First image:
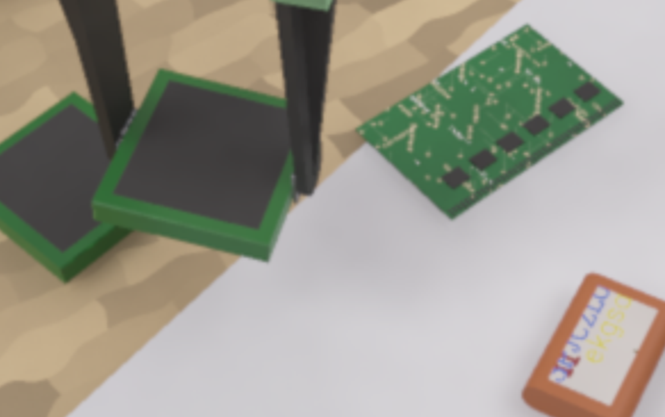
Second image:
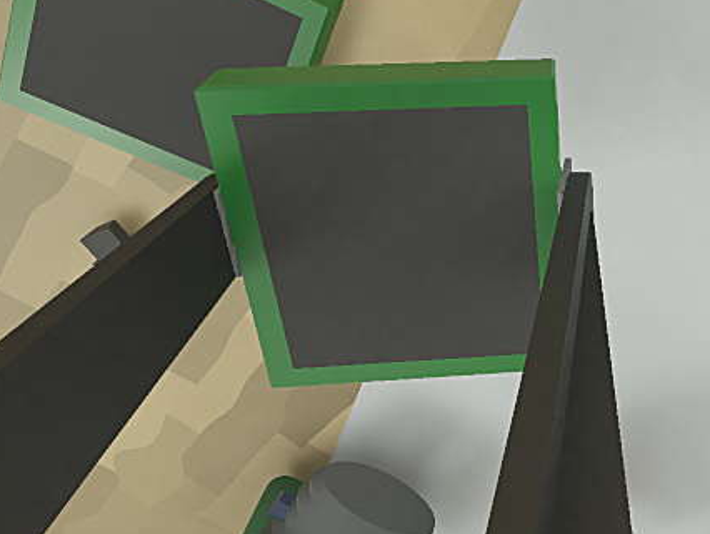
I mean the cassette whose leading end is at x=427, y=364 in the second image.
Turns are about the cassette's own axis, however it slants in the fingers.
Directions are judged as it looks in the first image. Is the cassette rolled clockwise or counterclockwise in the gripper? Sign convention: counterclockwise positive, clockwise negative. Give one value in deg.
-6

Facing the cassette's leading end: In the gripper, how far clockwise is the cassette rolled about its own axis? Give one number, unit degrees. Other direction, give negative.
6

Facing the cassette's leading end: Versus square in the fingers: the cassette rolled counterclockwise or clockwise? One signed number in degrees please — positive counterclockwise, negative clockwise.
-6

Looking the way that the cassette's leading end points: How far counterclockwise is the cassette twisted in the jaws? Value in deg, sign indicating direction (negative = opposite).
6
